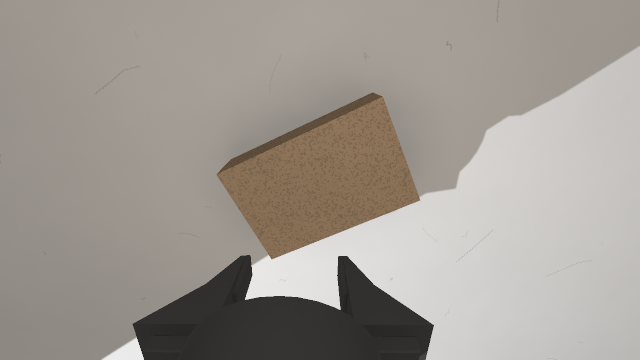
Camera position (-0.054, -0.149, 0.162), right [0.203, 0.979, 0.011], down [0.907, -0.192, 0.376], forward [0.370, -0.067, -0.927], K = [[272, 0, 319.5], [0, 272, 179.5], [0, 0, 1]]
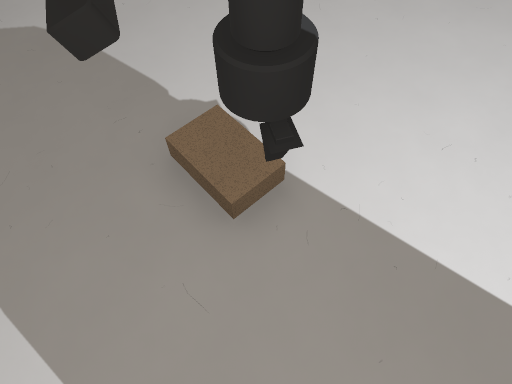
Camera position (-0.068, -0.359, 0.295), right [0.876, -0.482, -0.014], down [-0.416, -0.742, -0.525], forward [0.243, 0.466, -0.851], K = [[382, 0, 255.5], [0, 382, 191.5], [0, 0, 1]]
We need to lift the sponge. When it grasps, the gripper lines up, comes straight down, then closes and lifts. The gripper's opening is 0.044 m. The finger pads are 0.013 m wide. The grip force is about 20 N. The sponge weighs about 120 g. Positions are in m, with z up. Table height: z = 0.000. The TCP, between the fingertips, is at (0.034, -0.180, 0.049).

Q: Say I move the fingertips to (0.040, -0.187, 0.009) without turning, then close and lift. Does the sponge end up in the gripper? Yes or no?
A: No
